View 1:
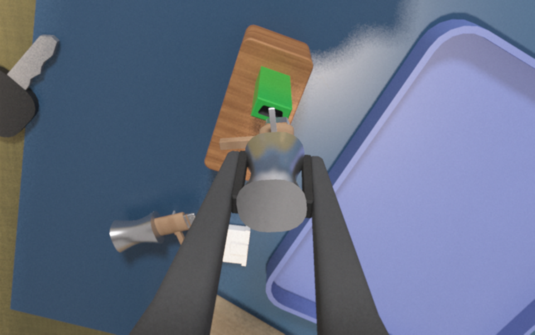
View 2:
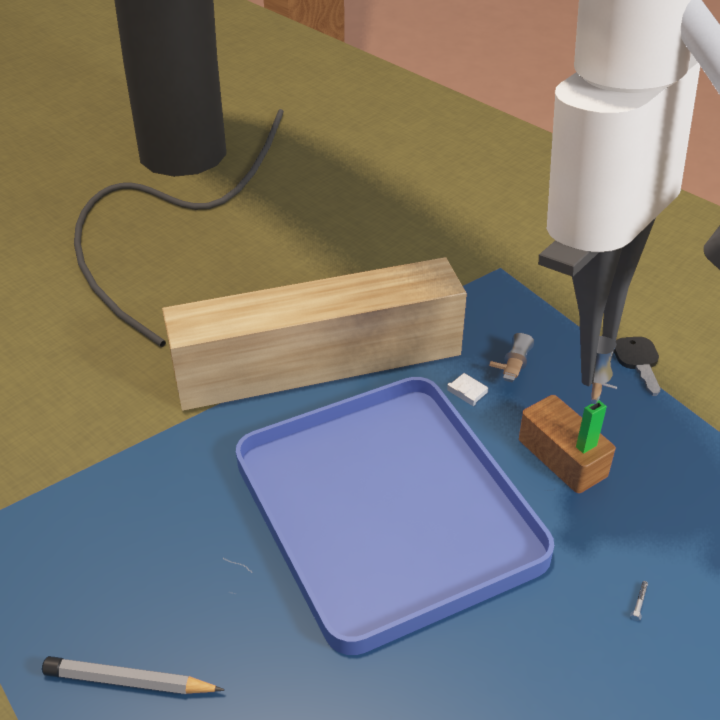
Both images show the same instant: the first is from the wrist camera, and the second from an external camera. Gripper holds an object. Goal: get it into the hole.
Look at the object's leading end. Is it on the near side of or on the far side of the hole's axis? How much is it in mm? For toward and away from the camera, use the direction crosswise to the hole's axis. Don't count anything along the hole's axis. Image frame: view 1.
0.3 mm to the far side

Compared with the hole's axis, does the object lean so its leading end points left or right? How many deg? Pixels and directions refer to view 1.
1° right

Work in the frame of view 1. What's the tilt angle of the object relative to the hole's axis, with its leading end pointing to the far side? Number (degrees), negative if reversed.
-6

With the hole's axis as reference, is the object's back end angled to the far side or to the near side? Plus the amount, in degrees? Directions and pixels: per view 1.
6° to the far side

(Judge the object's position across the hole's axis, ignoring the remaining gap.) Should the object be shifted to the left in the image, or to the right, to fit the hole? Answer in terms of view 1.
It should be shifted to the left.

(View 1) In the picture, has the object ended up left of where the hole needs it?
No

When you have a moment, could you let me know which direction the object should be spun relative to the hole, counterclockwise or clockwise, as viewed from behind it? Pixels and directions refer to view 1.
Clockwise

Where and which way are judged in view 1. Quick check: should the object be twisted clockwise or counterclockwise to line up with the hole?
clockwise

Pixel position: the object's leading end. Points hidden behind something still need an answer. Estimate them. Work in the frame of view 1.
(277, 121)

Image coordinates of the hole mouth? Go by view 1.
(271, 112)

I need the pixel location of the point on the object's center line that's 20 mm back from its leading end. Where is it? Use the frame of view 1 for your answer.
(274, 160)

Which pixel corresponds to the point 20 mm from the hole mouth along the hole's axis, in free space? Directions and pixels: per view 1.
(270, 142)

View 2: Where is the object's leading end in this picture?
(595, 400)

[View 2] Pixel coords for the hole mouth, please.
(595, 406)

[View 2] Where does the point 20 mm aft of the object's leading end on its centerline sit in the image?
(598, 371)

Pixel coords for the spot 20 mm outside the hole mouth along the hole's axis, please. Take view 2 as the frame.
(601, 379)

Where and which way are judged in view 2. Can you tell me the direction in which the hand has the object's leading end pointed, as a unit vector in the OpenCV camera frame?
[0.06, 0.78, 0.63]

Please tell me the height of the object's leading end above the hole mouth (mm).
5.6

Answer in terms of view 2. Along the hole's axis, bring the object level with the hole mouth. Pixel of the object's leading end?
(593, 408)

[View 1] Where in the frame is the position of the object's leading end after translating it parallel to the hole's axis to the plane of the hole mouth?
(277, 113)

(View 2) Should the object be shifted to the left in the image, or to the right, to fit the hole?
It should be shifted to the right.
